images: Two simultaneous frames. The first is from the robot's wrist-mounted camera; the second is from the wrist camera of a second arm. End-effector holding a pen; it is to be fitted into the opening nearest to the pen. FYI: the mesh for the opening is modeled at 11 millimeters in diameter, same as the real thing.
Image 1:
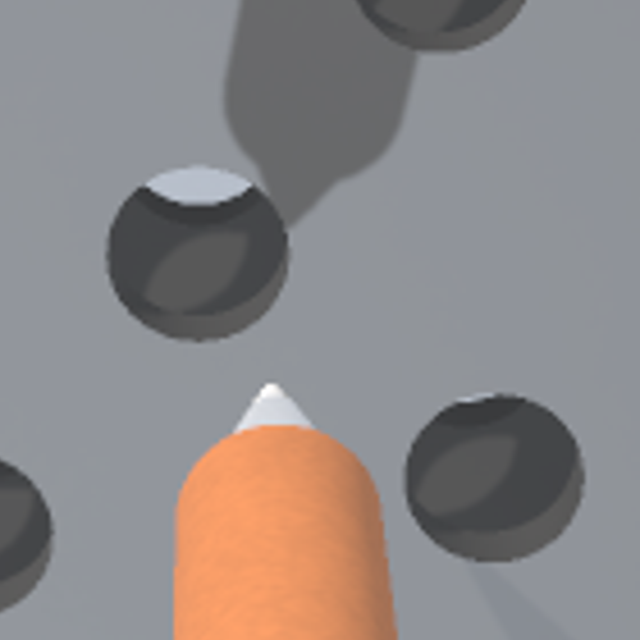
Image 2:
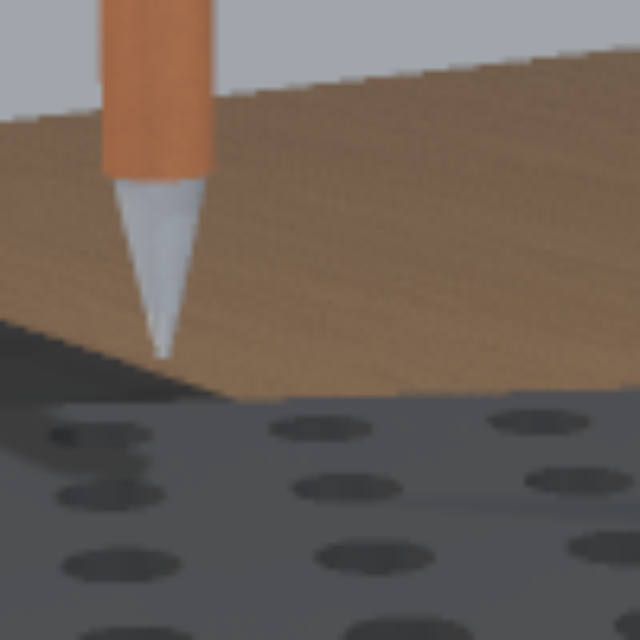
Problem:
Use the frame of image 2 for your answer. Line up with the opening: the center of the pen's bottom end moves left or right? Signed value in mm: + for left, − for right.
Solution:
5.4
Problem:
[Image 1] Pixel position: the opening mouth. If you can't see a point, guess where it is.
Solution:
[197, 255]
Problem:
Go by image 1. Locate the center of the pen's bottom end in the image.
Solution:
[272, 392]
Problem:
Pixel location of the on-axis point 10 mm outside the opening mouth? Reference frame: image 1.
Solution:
[197, 313]
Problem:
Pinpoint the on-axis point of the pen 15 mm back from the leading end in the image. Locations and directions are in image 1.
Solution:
[277, 500]
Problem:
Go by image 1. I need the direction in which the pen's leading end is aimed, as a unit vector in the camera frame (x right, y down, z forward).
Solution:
[0.00, -0.22, 0.98]
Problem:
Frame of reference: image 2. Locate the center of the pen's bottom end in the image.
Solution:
[163, 356]
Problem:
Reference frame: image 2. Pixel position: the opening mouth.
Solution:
[110, 495]
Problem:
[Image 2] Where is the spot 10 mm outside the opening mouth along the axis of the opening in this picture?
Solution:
[107, 394]
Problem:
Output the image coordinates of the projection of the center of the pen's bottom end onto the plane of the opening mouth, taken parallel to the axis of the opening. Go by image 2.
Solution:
[166, 494]
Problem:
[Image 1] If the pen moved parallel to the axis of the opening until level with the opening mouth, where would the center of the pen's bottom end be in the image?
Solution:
[268, 309]
